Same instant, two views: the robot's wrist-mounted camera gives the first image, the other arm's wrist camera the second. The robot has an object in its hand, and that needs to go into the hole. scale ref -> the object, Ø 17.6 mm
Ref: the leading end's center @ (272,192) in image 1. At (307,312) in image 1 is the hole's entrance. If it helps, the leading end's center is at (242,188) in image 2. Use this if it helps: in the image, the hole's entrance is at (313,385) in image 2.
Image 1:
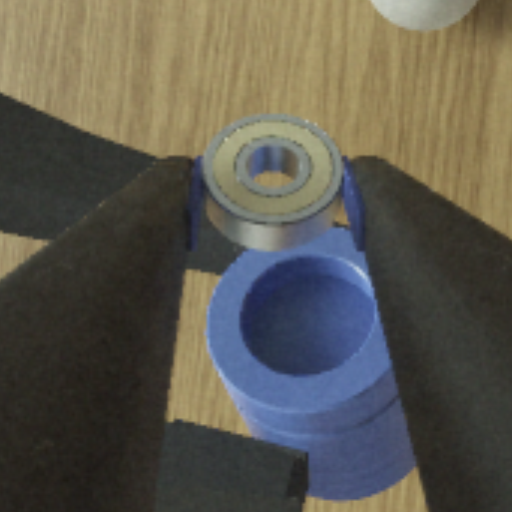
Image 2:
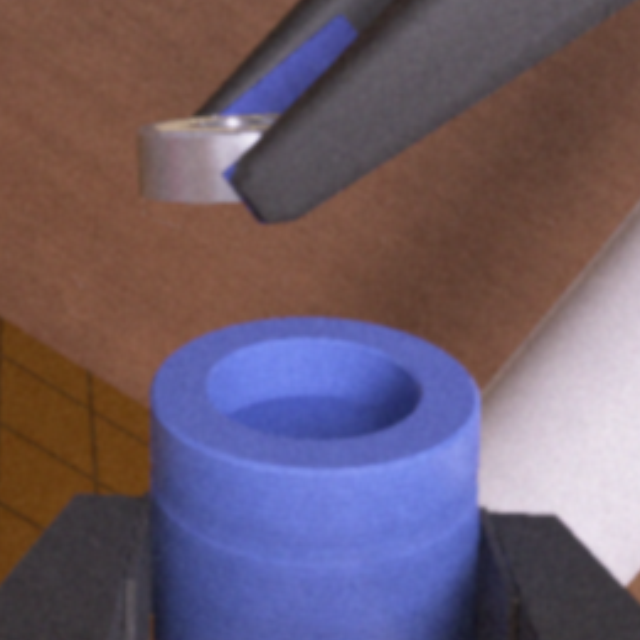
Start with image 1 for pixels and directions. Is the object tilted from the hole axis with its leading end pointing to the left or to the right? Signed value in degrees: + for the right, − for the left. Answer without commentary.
-13
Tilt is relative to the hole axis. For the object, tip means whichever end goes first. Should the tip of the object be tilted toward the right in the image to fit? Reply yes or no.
yes
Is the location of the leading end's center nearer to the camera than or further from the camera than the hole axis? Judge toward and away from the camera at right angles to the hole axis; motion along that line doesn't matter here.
Further
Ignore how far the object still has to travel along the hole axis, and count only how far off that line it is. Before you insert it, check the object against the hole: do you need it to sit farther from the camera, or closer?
Closer
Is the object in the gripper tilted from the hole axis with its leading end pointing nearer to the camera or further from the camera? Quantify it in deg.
Further, 4°
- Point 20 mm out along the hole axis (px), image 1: (276,228)
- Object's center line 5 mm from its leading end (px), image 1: (273,168)
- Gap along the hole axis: 18.6 mm
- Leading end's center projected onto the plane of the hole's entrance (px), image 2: (243,398)
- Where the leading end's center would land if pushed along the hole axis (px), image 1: (300,271)
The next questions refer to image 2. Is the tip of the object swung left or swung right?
It's swung right.
